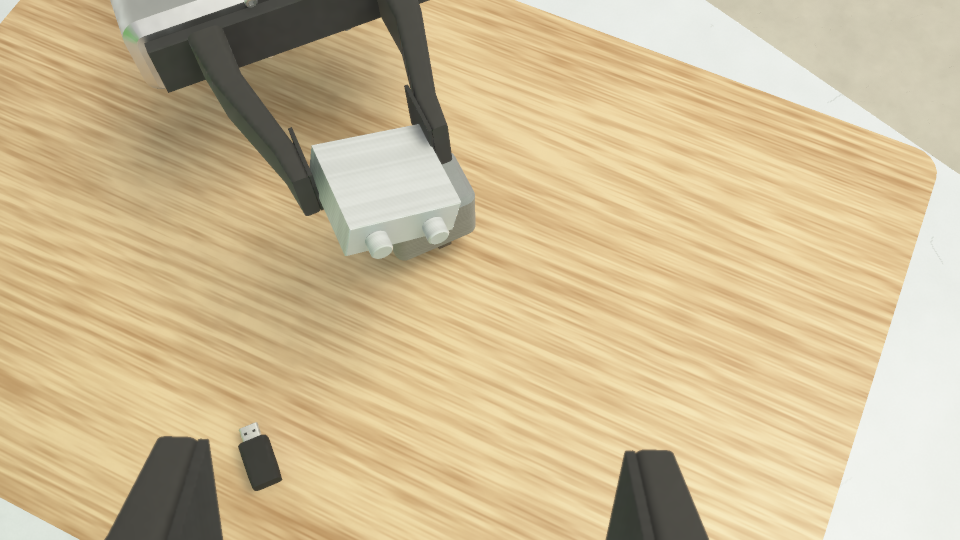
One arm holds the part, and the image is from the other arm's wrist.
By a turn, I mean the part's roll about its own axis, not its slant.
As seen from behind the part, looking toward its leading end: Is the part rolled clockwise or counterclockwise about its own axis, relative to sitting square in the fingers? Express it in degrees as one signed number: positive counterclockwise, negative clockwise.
15.7
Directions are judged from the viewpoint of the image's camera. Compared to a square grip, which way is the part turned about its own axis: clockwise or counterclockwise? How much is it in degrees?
clockwise, 15.7°
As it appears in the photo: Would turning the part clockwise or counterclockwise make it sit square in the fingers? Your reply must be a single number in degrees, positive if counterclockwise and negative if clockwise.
15.7
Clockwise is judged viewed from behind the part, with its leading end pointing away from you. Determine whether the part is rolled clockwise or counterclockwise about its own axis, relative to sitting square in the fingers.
counterclockwise
